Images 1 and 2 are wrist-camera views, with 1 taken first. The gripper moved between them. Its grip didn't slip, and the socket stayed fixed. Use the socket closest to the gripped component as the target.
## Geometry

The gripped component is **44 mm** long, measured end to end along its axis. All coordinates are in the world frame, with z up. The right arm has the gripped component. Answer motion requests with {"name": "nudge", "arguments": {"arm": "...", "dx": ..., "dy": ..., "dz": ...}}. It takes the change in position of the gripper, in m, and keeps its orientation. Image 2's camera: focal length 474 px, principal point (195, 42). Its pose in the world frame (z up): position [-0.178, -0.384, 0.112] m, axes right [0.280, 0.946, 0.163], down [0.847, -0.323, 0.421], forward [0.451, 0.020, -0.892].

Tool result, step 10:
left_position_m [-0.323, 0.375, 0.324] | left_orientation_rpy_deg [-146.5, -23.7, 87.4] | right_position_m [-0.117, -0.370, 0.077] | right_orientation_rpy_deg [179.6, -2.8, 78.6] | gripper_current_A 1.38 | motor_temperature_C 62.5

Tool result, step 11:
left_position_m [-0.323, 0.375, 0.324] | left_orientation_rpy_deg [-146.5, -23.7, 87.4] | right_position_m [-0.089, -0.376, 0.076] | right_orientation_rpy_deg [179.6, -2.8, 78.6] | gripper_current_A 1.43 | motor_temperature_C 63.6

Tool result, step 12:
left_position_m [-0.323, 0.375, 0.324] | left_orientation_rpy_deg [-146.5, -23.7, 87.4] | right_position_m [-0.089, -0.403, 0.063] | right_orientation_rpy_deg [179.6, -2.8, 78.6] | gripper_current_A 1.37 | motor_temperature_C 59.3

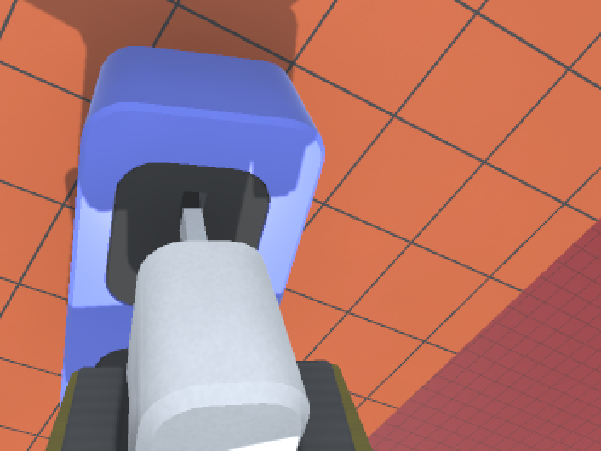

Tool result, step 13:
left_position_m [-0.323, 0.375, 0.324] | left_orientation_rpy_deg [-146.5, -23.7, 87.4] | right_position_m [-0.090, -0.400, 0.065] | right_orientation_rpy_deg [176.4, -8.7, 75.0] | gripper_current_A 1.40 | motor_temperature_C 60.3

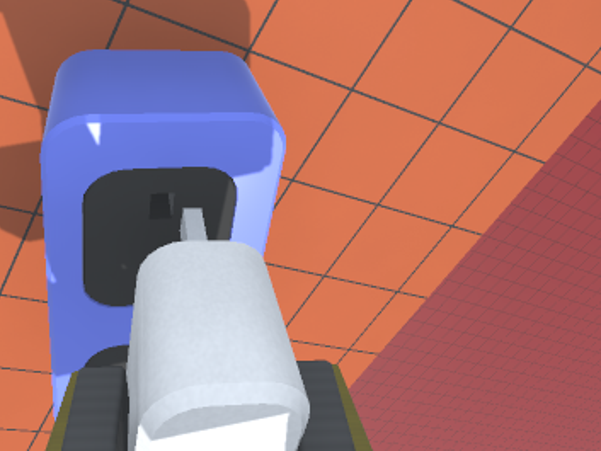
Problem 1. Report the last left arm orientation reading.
[-146.5, -23.7, 87.4]
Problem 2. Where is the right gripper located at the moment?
[-0.090, -0.400, 0.065]
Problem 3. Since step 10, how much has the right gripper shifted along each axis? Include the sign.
[0.027, -0.030, -0.012]
